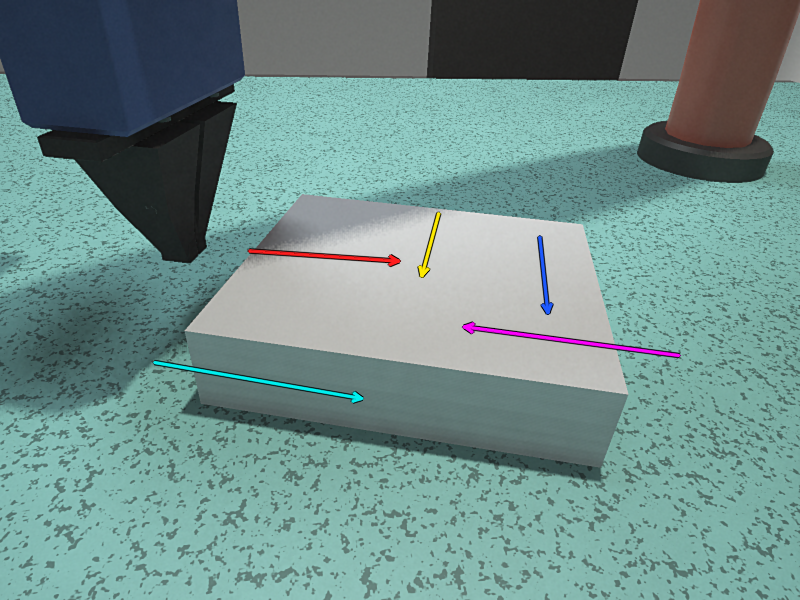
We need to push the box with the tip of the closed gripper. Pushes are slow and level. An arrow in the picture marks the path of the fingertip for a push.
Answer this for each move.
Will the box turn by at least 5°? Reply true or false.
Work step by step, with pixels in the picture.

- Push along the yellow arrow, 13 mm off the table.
Center of mass: (419, 301)
Path: (438, 213) to (421, 275)
Looking along the push, its line passes 2 mm right of the center of mass.
That leaves almost no lever to turn it.
Answer: false
